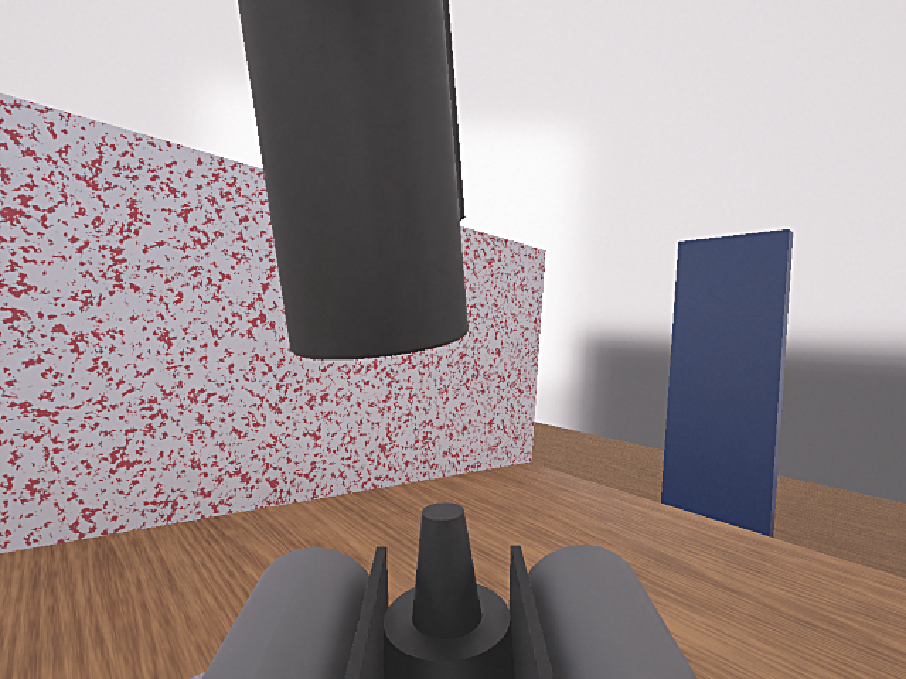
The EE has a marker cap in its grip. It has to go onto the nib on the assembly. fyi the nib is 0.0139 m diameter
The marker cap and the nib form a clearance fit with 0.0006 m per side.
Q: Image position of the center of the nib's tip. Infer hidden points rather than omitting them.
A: (443, 510)
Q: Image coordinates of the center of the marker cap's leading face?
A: (381, 339)
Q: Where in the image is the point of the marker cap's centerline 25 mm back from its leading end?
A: (350, 64)
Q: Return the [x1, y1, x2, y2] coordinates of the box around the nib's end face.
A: [421, 502, 464, 520]
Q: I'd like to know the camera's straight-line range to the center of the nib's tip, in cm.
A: 4.9 cm
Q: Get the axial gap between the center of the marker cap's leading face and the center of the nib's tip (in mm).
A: 17 mm
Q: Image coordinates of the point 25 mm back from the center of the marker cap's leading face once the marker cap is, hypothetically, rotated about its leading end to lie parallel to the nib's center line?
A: (370, 79)
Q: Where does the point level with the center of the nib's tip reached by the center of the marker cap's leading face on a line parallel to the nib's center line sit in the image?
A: (389, 509)
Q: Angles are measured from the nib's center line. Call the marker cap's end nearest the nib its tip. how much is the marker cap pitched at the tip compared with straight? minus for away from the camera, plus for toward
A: -7°
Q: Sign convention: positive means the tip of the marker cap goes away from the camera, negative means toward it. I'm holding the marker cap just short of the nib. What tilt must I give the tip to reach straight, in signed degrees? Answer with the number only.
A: -7
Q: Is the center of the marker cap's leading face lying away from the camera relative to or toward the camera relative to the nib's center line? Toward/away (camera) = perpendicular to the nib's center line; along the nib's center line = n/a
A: away
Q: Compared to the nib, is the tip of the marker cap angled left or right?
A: Right.
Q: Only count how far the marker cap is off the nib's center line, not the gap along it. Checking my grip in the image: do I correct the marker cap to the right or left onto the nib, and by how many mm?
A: Right, 5 mm
